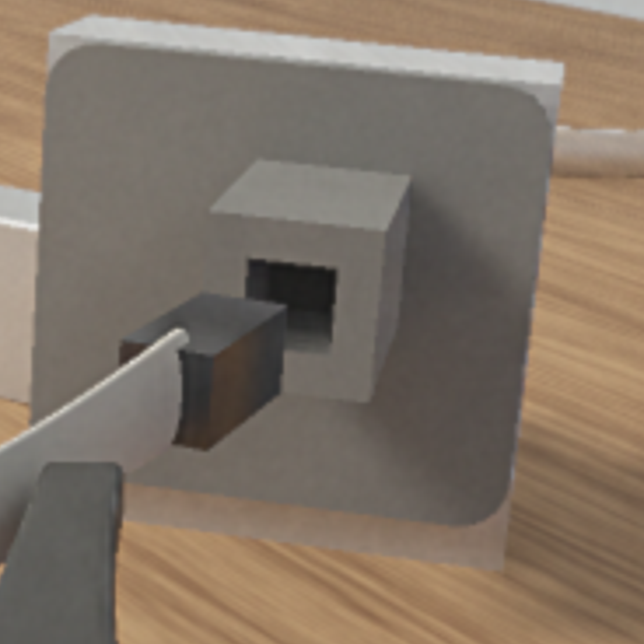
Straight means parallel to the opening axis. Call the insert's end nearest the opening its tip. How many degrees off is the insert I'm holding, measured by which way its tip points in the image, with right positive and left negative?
11°

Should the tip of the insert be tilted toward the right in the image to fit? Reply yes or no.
no

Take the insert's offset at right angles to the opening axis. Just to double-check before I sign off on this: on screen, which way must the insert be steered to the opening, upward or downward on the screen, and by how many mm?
Downward, 2.7 mm

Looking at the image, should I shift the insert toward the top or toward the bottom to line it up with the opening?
Shift it toward the bottom of the image.
